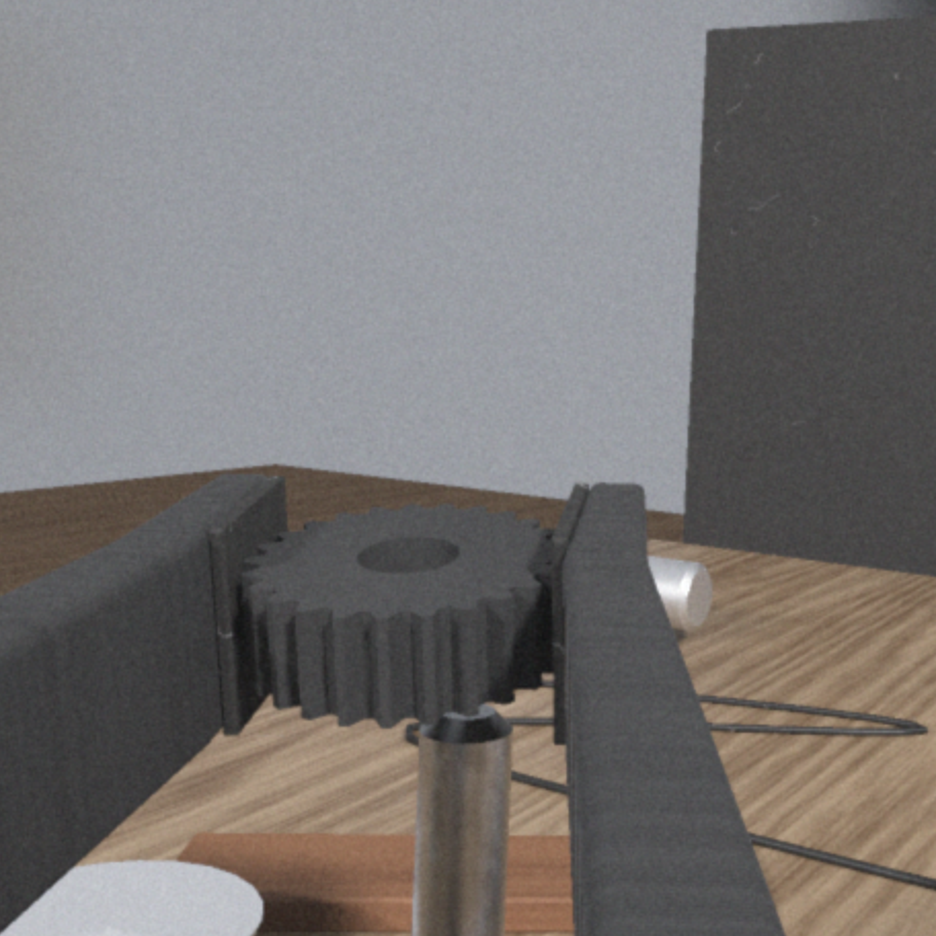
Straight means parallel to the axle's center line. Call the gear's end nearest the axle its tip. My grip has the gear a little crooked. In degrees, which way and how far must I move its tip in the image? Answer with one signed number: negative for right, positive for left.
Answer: 4°

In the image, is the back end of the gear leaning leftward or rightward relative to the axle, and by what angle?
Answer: Leftward, 4°

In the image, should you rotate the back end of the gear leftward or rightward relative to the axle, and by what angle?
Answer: Rightward, 4°

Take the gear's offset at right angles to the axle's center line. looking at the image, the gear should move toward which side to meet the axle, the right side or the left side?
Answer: the right side

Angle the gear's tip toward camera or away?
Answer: toward

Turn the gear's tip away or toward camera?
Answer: toward

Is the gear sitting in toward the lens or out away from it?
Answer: in
